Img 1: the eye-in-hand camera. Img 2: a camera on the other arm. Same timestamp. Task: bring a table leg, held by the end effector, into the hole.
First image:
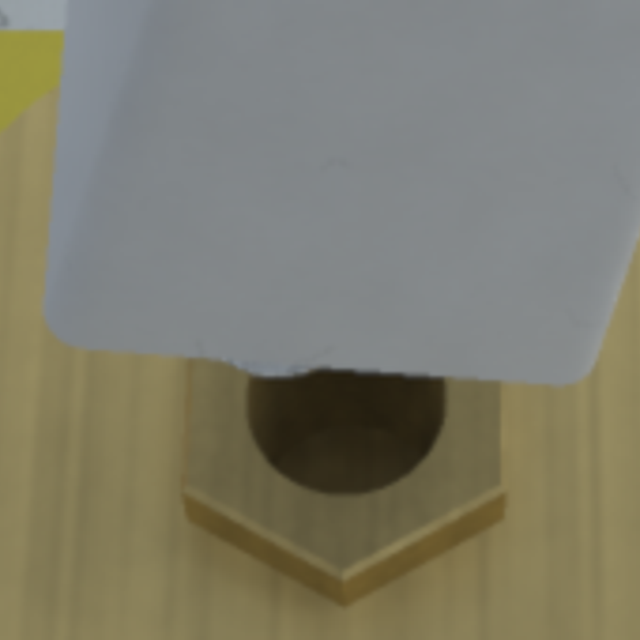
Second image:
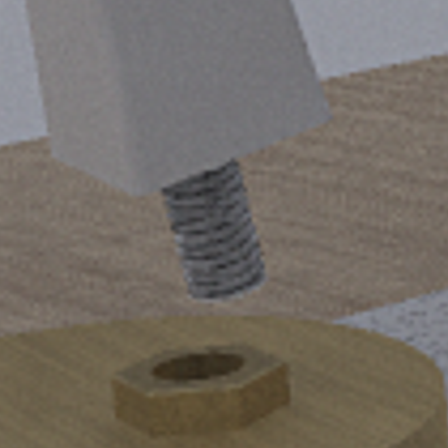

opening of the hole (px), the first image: (346, 400)
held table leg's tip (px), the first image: (271, 298)
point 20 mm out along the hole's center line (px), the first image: (340, 260)
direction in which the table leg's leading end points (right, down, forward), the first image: [-0.27, 0.48, 0.83]
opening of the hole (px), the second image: (198, 366)
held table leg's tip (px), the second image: (228, 287)
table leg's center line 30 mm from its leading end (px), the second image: (168, 53)
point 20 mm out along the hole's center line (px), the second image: (182, 205)
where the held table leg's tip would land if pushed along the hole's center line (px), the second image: (236, 363)
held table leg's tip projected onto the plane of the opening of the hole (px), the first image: (278, 363)
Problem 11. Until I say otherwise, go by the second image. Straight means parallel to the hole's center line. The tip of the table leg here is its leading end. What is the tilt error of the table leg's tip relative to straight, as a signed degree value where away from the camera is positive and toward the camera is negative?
+8°
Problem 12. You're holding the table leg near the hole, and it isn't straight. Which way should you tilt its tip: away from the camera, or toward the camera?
toward
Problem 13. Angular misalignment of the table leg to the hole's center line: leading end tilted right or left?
right
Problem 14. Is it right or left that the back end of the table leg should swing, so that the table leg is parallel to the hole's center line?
right
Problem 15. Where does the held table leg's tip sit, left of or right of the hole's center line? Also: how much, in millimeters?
right, 4.6 mm
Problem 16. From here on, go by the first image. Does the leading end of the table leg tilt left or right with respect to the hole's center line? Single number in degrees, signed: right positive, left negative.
-11
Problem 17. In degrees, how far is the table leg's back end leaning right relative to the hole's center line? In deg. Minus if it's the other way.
11
